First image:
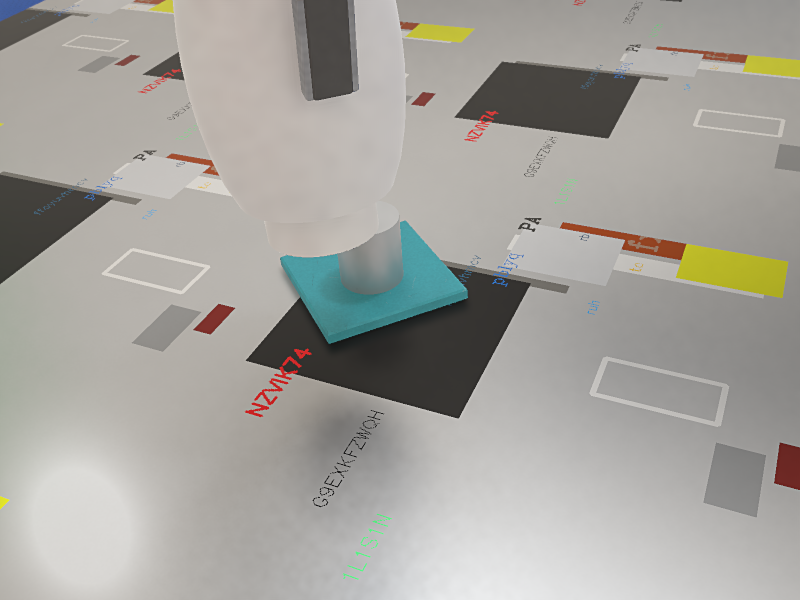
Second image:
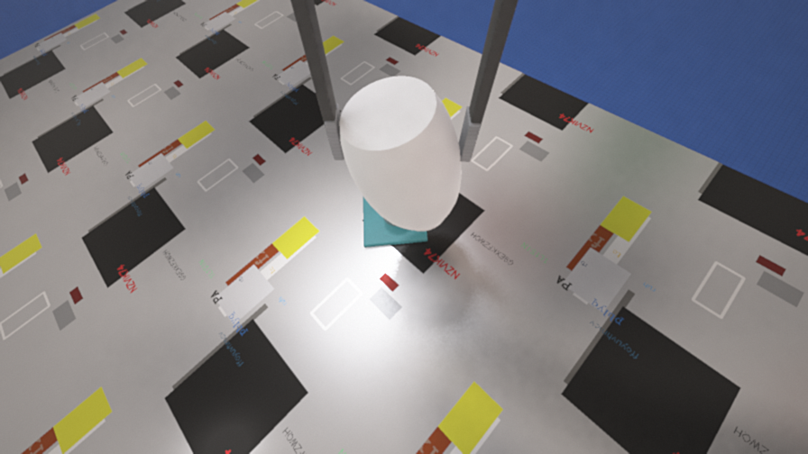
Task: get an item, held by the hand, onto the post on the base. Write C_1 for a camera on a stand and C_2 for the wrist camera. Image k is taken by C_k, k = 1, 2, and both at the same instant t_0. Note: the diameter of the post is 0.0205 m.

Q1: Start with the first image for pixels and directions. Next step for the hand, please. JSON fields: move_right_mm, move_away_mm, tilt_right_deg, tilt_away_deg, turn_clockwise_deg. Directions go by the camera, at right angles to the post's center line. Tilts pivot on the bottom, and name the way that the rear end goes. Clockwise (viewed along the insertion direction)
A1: {"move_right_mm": 12.7, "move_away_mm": 25.8, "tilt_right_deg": 2, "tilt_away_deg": -7, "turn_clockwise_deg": 0}
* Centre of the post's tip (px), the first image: (366, 217)
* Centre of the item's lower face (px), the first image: (323, 231)
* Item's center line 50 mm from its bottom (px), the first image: (292, 48)
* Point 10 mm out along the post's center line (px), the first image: (363, 189)
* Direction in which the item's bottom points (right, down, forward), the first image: [0.11, 0.86, 0.50]
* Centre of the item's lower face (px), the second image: (423, 209)
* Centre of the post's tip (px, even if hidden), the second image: (392, 198)
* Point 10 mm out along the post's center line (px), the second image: (390, 190)
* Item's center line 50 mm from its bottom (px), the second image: (404, 158)
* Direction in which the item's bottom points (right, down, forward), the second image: [0.24, 0.46, 0.86]
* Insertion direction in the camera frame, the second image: [0.11, 0.47, 0.88]
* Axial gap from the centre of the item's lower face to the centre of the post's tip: 12.9 mm
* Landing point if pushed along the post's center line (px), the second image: (424, 219)
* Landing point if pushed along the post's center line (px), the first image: (329, 269)
